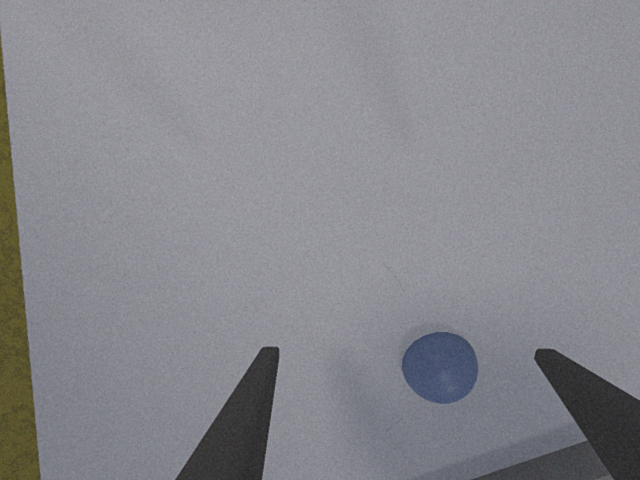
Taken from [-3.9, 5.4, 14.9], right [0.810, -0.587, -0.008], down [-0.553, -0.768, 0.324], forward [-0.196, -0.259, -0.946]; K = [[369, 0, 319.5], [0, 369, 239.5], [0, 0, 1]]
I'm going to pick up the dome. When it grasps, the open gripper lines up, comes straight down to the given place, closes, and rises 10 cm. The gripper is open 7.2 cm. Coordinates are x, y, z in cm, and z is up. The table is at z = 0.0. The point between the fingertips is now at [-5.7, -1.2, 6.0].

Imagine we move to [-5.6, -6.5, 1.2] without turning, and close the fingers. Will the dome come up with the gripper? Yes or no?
No

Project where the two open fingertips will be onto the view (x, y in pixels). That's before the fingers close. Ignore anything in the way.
[367, 365] and [530, 367]
